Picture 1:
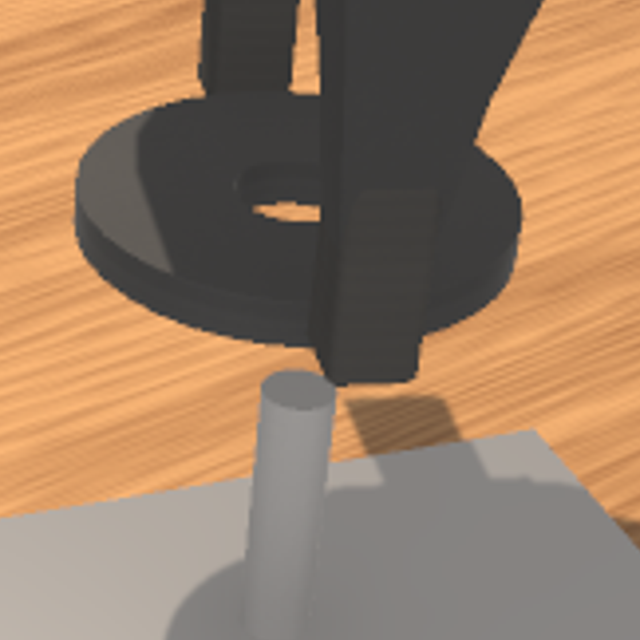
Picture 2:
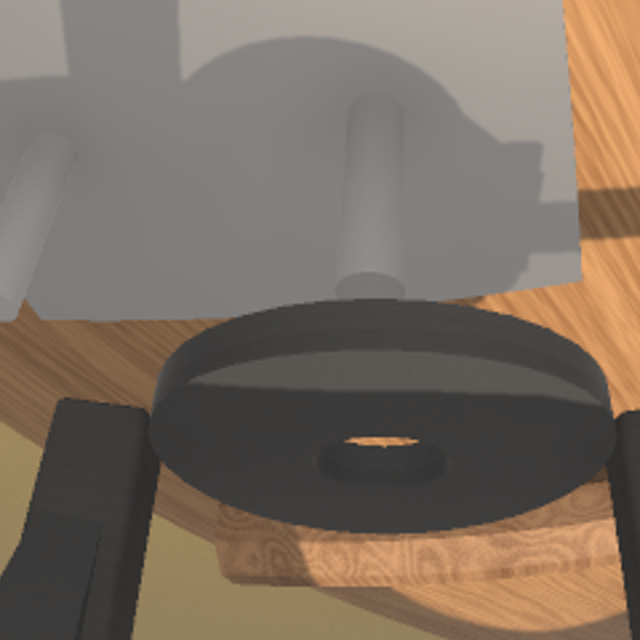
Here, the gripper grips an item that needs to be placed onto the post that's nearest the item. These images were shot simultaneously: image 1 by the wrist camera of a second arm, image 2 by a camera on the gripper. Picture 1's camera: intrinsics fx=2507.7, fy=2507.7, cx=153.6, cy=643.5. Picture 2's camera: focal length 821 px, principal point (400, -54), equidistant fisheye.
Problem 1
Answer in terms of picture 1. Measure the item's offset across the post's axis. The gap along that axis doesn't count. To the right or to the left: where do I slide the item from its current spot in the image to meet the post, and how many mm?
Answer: To the right, 2.1 mm
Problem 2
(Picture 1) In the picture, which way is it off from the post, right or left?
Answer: left
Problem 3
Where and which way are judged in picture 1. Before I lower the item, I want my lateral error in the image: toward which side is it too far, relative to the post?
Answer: The left.
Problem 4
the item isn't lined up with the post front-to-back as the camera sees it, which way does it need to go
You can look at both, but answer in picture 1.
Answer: forward, toward the camera
